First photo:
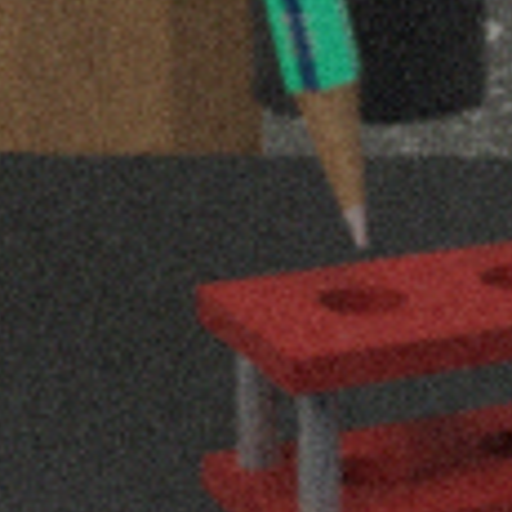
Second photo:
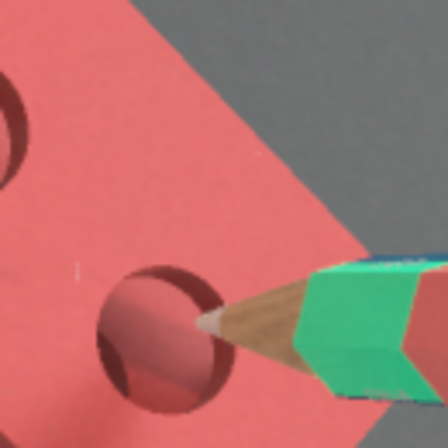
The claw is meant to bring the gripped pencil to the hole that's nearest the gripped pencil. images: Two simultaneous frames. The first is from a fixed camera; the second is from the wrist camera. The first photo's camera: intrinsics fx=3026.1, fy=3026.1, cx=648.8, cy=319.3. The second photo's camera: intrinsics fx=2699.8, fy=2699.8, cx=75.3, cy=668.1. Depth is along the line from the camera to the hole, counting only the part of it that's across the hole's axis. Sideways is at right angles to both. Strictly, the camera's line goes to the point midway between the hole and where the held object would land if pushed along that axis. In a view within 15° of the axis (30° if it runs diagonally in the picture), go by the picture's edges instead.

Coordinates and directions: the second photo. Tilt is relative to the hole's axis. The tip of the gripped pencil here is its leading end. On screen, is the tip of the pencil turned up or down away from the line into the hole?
up
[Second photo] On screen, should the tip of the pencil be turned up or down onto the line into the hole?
down
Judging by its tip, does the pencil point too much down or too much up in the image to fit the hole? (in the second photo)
up
